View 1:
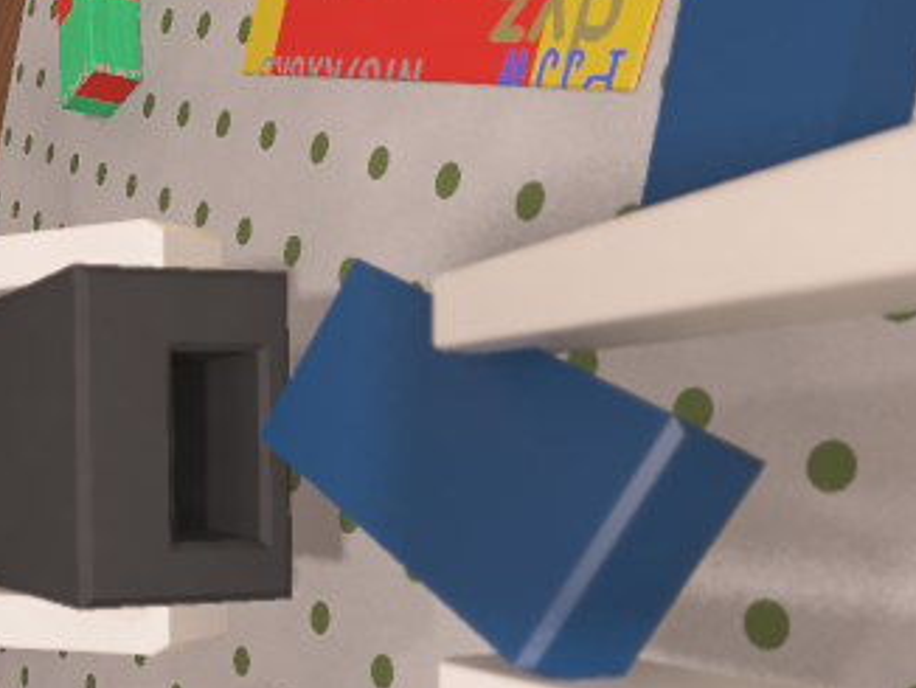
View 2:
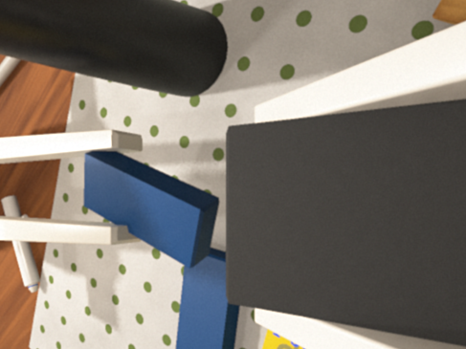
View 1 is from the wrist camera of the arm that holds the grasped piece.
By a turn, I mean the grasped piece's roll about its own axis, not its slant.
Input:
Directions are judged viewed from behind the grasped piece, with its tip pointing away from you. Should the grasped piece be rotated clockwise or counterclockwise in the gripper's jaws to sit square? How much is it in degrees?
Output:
Counterclockwise, 22°

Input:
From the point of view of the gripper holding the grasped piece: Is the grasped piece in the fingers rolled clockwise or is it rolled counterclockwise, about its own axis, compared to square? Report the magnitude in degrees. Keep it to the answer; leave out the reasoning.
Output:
Clockwise, 22°

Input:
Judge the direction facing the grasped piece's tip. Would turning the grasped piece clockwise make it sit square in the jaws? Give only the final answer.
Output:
Yes
